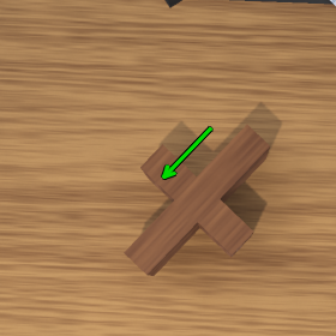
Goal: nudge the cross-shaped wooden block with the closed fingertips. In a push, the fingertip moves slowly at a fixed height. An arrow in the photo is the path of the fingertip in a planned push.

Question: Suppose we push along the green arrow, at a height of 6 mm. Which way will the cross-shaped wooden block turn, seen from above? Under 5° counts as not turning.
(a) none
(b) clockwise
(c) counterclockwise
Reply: c
